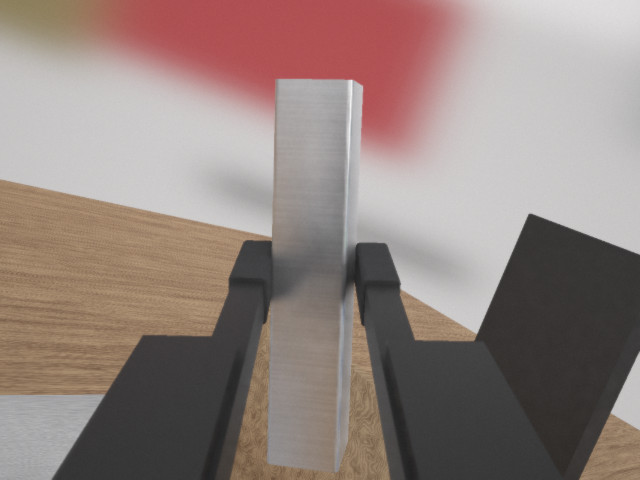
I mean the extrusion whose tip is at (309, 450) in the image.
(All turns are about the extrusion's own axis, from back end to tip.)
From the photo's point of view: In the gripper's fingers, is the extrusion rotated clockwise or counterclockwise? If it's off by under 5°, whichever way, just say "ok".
clockwise
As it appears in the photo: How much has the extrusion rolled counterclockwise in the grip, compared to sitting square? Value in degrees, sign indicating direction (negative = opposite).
-11
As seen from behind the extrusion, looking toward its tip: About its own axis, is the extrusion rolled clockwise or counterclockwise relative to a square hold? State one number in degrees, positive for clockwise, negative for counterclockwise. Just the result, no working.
11
